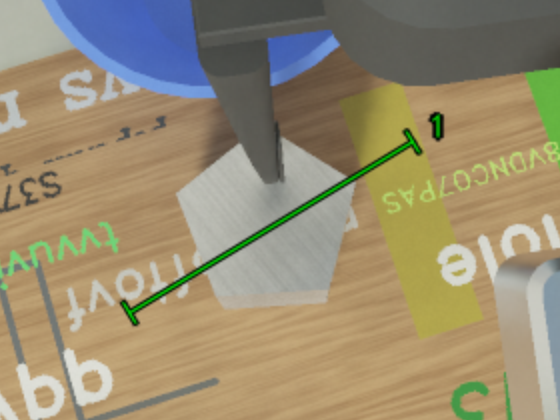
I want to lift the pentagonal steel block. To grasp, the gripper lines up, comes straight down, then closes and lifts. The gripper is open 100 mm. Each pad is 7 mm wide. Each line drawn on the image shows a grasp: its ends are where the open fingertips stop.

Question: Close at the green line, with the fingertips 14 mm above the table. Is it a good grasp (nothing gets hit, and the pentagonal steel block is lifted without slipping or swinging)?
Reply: Yes
